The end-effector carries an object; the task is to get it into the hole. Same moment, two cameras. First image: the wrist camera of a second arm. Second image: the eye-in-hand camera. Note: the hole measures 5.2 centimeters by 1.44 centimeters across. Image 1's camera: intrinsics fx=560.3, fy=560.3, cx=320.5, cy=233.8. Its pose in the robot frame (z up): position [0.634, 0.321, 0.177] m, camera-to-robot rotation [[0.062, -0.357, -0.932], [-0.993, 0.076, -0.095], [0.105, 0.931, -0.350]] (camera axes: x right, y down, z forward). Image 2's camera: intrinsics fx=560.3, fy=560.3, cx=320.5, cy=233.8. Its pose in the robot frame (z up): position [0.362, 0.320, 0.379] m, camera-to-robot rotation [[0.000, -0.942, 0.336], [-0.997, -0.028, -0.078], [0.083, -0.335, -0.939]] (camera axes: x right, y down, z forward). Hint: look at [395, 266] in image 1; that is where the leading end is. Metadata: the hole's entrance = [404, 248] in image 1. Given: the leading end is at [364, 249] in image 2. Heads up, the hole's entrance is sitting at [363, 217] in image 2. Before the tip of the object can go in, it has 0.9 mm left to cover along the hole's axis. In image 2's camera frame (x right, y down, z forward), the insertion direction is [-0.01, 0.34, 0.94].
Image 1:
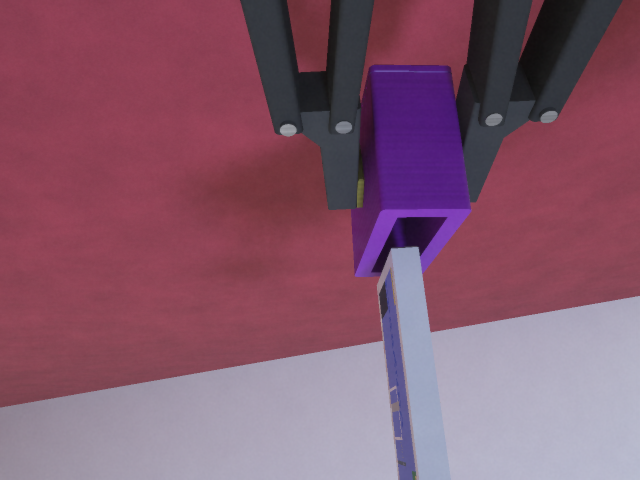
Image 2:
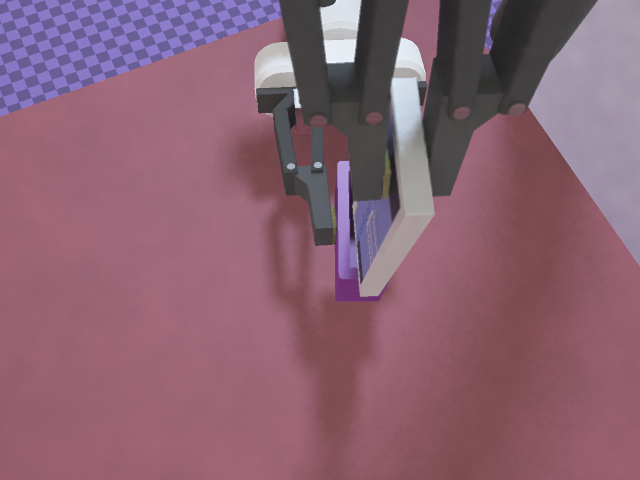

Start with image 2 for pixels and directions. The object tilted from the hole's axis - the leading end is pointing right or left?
left

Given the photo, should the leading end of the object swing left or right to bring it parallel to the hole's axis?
right

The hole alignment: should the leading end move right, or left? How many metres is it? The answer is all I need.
0.004 m left

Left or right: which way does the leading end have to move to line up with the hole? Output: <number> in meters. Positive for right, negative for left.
-0.004

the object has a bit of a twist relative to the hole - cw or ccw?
ccw

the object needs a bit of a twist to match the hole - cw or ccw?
cw

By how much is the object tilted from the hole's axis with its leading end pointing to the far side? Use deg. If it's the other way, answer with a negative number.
1

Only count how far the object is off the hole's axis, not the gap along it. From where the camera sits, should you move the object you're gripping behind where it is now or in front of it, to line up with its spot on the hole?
Behind

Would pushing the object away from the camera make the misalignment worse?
No

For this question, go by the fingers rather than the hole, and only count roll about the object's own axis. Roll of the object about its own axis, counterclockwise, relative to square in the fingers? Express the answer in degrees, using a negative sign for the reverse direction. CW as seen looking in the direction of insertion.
0
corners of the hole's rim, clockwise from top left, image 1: [397, 217], [447, 216], [409, 271], [370, 272]
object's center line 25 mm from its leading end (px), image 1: [403, 337]
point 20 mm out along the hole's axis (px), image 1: [410, 308]
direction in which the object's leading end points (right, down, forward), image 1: [-0.07, -0.94, 0.34]
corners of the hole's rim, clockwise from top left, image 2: [348, 170], [376, 170], [379, 267], [350, 267]
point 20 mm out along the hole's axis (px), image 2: [367, 202]
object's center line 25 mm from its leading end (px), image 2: [372, 233]
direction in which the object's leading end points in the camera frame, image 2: [-0.05, 0.32, 0.95]
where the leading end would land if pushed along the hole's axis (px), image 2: [364, 250]
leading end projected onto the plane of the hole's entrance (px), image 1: [394, 264]
